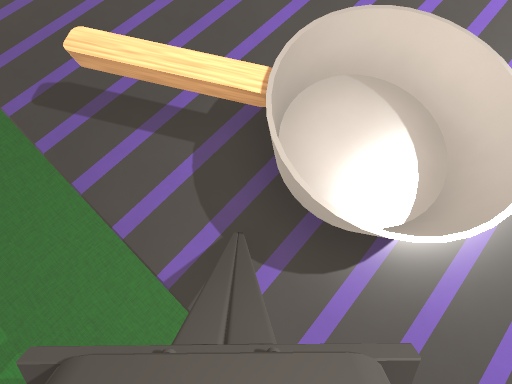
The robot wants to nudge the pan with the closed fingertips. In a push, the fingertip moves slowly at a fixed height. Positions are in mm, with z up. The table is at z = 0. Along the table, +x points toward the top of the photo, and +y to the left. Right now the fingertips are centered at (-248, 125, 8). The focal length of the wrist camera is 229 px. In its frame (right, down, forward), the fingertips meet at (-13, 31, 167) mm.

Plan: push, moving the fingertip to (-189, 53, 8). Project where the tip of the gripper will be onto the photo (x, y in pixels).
(329, 159)

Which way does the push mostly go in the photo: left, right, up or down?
right

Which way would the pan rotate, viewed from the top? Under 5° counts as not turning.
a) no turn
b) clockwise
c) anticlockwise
a
